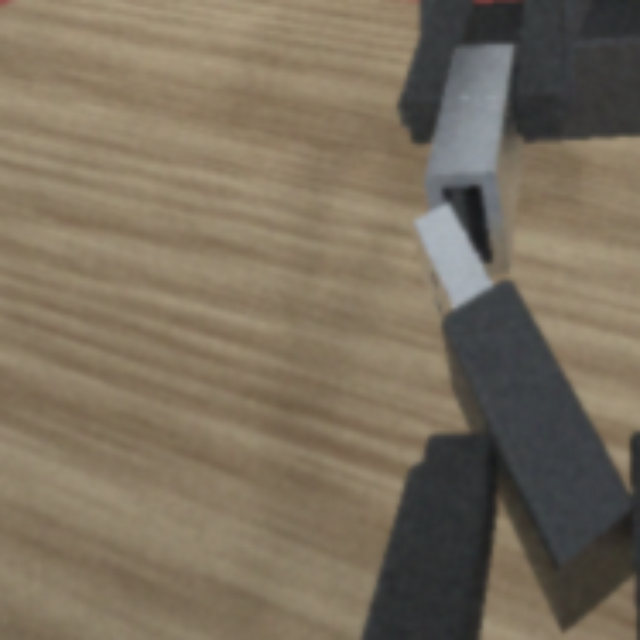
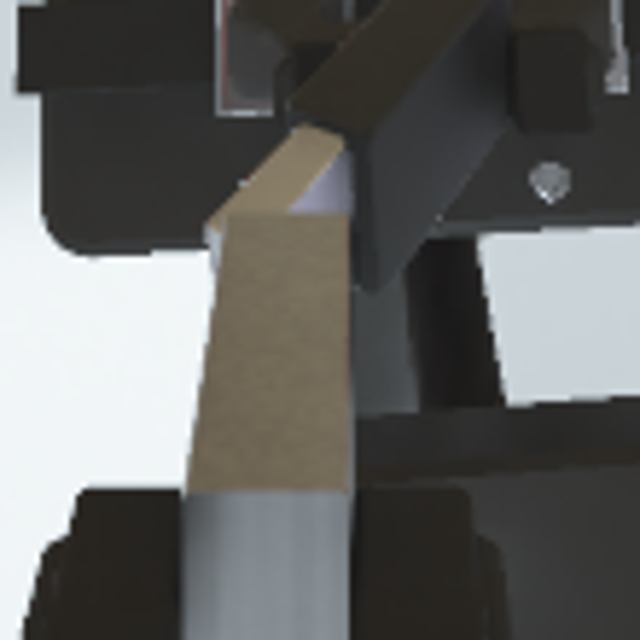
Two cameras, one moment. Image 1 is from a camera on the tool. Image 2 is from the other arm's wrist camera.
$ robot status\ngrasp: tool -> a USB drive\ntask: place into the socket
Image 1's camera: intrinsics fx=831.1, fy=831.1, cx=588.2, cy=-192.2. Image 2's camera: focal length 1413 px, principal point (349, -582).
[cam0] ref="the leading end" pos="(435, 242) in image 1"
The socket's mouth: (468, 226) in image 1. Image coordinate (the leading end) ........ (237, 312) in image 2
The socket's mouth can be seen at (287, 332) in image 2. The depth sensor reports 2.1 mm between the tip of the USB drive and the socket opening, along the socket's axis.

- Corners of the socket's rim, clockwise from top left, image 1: (441, 187), (481, 184), (494, 263), (455, 265)
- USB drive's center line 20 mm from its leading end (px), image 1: (515, 403)
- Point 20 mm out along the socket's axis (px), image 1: (439, 395)
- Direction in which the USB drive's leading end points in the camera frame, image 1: [-0.53, -0.41, 0.74]
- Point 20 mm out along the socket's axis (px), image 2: (298, 172)
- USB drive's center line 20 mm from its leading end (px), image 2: (384, 138)
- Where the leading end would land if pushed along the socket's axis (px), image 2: (234, 332)
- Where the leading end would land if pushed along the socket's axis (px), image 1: (438, 227)
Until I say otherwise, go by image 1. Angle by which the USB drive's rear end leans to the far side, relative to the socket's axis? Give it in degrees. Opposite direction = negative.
1
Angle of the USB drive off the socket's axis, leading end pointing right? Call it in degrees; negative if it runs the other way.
-33
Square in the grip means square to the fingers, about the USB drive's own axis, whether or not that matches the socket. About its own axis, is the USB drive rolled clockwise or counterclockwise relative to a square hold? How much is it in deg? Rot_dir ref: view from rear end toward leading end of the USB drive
0°
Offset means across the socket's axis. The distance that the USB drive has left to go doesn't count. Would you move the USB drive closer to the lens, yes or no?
Yes
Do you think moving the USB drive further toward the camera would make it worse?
No
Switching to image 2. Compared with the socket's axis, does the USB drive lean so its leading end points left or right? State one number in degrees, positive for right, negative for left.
-30
